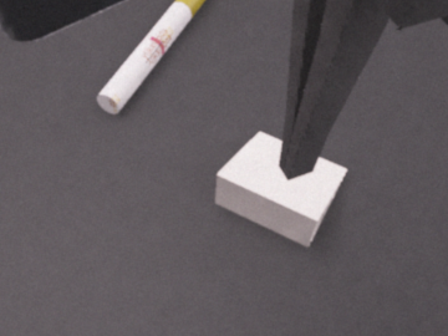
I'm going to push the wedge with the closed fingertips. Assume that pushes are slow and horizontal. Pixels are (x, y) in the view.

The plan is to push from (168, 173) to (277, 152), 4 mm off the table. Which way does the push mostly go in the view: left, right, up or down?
right

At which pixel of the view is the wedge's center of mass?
(278, 187)

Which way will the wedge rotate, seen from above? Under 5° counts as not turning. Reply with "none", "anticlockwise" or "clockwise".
clockwise
